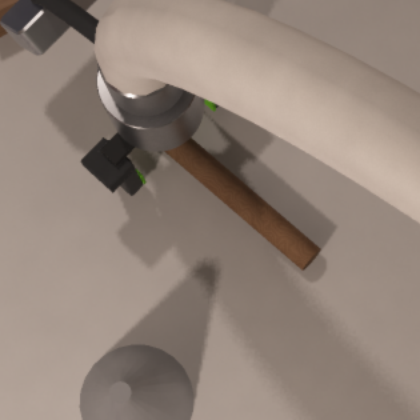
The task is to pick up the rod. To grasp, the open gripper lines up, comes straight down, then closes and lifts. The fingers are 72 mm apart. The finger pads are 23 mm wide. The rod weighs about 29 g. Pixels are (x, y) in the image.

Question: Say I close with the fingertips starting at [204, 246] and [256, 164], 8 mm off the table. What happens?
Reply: It's held firmly, and lifts cleanly.
